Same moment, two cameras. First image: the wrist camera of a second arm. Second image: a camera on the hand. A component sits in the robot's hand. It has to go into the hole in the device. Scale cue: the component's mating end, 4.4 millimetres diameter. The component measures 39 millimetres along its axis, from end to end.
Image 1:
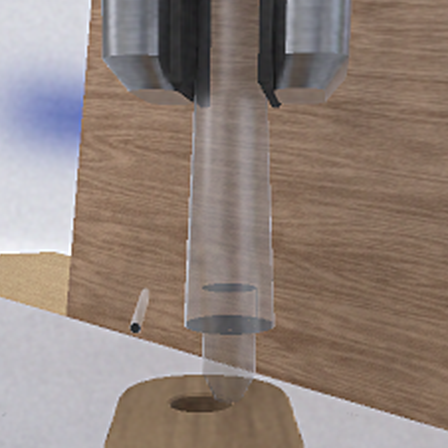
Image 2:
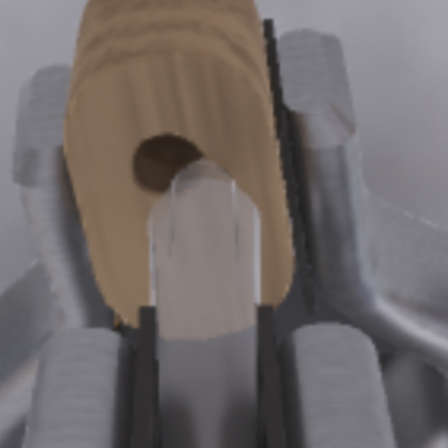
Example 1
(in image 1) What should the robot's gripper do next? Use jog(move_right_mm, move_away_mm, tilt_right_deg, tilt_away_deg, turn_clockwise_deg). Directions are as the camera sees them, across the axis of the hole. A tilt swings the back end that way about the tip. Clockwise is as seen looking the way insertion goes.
jog(-2.4, 0.6, 0, 0, 0)
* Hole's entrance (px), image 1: (199, 402)
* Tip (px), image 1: (228, 399)
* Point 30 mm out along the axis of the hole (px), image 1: (199, 19)
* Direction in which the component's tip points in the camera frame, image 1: [0.00, 0.97, 0.25]
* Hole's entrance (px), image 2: (167, 166)
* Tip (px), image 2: (203, 172)
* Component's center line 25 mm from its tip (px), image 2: (208, 428)
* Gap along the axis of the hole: 0.5 mm
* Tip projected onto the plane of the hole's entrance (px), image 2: (202, 168)
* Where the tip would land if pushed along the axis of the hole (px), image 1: (228, 404)
